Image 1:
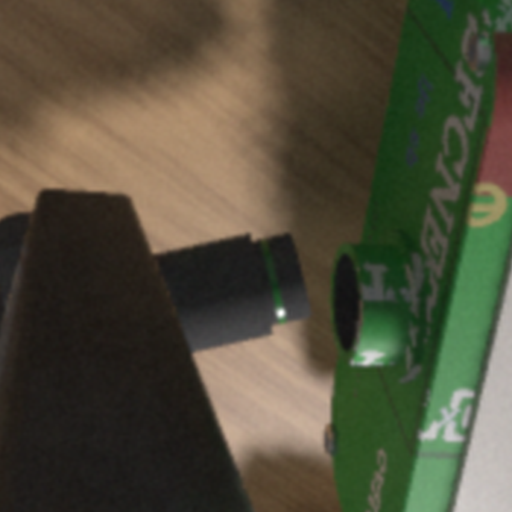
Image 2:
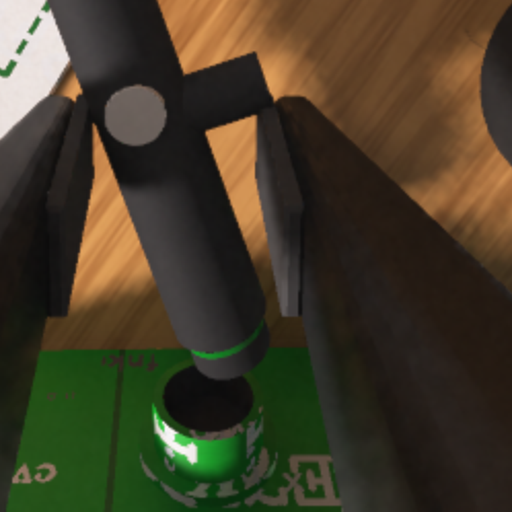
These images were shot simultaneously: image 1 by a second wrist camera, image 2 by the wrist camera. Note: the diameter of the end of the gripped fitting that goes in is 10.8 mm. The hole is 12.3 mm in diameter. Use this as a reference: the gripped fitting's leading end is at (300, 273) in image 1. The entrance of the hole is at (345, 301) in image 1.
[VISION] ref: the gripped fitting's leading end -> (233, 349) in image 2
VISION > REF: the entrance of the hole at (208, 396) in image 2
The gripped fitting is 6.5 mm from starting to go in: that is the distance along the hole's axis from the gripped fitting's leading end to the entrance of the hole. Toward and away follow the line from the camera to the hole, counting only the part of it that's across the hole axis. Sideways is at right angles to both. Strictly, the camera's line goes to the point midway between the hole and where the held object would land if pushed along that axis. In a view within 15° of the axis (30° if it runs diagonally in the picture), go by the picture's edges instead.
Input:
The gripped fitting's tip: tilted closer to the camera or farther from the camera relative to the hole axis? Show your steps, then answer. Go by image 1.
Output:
If it were straight, the gripped fitting would be seen about 75° from end-on
It's seen about 87° from end-on
Its back end leans 87 - 75 = 12° farther from the camera, so its tip points closer to the camera
Answer: closer
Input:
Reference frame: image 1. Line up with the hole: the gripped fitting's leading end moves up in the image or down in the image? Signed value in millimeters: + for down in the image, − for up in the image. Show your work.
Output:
Tip at (300, 273), hole at (345, 301)
Gap along the axis ≈ 6.5 mm
Pushed straight in, it lands at (348, 276)
Its miss has a component of 25.3 px up in the image
Scale that way ≈ 8.13 px/mm
Offset = 25.3 / 8.13 = 3.1 mm
Answer: 3.1
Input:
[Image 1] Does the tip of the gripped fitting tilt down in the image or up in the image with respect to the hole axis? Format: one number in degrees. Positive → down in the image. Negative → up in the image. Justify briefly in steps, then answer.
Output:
Tip at (300, 273)
10 mm back along its center line: (226, 290)
If it were straight, that would be at (226, 270)
The difference has a component of 20.4 px down in the image
At about 8.18 px/mm, that's 20.4 / 8.18 = 2.5 mm
Its back end leans asin(2.5 / 10) = 14° that way, so its tip points up in the image
Answer: -14
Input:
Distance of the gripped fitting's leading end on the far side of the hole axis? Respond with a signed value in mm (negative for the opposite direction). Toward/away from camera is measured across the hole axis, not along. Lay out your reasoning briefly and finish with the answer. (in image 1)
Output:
Image 1: tip at (300, 273), hole at (345, 301)
Image 2: tip at (233, 349), hole at (208, 396)
Let g be the gap along the axis, d the offset away from image 1's camera, and s the offset downward in image 1
s ≈ -3.1 mm
In image 1 it looks 5.7 mm out along the axis: 0.96 g + 0.29 d = 5.7
In image 2 it looks 3.4 mm across the axis (right is positive): -0.63 d - 0.78 s = 3.4
Solving: g = 6.4 mm, d = -1.6 mm
Answer: -1.6
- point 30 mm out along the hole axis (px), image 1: (121, 290)
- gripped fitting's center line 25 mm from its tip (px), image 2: (172, 186)
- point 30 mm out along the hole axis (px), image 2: (207, 190)
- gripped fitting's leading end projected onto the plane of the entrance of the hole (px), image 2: (233, 392)
